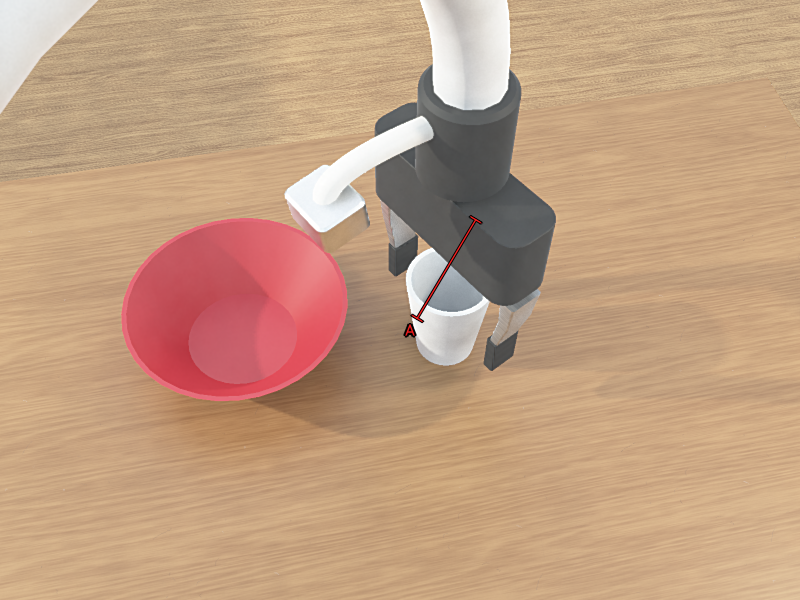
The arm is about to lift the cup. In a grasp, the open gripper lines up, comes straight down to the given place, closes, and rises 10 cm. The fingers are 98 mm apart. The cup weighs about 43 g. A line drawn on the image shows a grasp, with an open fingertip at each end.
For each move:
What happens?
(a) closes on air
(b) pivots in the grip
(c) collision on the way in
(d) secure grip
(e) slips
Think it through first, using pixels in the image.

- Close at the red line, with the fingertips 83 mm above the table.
Open fingertips: (417, 318) and (475, 219)
Way in: clear.
Between the pads: nothing. They close 5 mm short of it.
Answer: a
